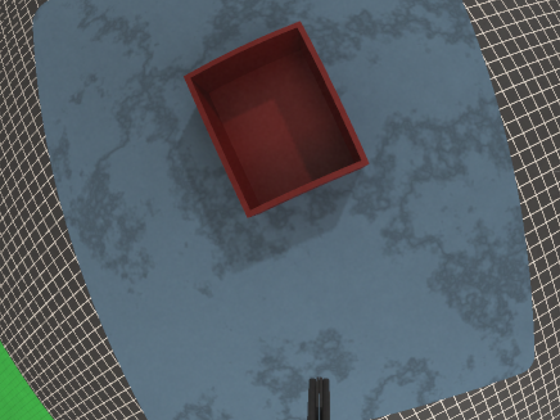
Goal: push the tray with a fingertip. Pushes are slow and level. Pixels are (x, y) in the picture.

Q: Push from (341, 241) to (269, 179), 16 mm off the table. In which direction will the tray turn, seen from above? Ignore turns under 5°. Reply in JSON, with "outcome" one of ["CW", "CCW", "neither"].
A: {"outcome": "CW"}
